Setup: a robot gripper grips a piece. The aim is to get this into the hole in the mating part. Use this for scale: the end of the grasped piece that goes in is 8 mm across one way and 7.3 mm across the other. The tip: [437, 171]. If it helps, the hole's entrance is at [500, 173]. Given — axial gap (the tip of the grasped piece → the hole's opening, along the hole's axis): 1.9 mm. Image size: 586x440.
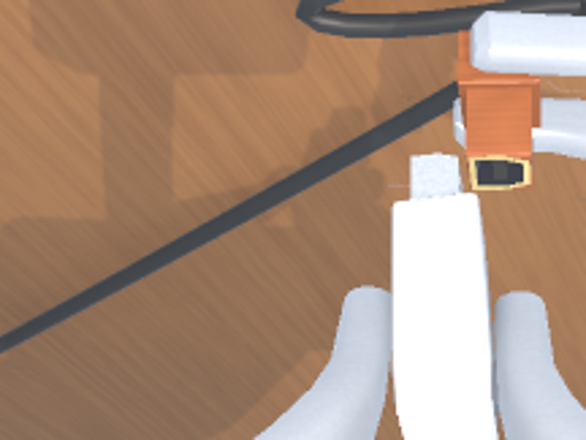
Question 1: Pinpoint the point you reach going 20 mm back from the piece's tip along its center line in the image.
[441, 262]
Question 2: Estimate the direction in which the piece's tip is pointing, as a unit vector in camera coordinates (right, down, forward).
[-0.06, -0.69, 0.72]
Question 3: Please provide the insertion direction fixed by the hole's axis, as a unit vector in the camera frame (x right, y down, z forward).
[0.02, -0.88, 0.47]
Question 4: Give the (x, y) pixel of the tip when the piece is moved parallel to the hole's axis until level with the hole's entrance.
[437, 161]
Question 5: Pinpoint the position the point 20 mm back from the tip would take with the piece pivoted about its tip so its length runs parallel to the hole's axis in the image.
[432, 286]
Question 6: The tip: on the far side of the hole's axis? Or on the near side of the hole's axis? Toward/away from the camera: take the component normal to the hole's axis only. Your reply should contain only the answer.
Near side
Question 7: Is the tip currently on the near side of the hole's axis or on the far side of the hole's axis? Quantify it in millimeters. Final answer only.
3 mm to the near side
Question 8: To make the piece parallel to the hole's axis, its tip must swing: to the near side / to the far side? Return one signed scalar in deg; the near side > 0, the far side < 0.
18
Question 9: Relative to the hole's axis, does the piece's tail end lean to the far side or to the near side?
Near side
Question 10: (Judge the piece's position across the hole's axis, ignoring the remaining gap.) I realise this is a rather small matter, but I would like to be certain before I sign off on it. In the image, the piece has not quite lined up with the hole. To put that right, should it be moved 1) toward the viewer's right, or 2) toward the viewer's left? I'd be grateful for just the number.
1
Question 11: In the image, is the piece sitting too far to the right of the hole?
No
